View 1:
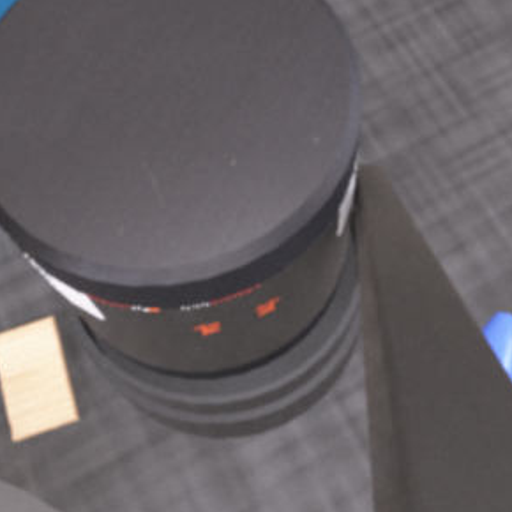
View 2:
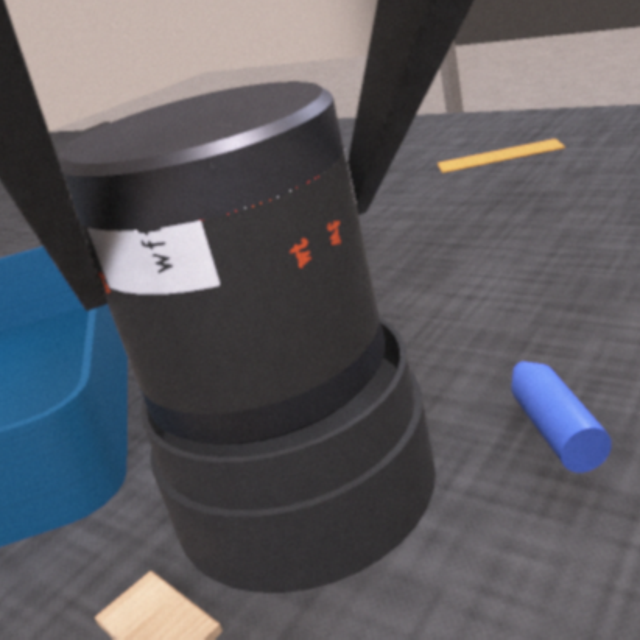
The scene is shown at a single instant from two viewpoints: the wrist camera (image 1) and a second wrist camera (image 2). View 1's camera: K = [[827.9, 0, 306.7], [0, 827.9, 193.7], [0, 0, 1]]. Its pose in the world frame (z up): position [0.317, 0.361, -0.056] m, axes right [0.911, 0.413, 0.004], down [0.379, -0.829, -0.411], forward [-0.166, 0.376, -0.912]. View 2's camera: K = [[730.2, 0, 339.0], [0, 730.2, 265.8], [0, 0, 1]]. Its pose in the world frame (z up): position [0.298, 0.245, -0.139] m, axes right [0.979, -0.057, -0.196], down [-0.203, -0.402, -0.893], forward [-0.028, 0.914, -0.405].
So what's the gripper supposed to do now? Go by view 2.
It's lined up and straight, so guide it straight in.

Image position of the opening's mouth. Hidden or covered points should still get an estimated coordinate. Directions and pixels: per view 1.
[214, 248]

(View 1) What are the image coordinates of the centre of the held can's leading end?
[209, 244]

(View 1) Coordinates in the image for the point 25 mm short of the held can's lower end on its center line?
[196, 202]

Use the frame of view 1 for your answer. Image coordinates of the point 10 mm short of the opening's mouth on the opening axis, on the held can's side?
[209, 233]

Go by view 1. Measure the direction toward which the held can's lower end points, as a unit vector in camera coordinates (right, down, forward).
[0.00, 0.41, 0.91]

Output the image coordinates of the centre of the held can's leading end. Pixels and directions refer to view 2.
[267, 370]

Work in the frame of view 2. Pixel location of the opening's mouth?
[273, 371]

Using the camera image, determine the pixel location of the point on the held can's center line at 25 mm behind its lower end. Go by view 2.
[244, 289]

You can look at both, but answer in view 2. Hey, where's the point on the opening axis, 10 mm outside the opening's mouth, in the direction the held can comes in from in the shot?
[264, 340]

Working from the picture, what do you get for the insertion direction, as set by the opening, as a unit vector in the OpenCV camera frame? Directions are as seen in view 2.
[0.20, 0.89, 0.41]

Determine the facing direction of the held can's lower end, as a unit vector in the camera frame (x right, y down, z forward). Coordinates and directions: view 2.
[0.20, 0.89, 0.41]

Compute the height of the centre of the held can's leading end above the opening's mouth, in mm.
0 mm

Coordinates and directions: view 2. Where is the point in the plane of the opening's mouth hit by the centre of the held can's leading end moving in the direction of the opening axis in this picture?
[268, 371]

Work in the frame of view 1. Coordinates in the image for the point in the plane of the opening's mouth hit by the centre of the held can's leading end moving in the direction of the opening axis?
[209, 245]

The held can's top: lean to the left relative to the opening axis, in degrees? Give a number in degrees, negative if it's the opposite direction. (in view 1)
+0.4
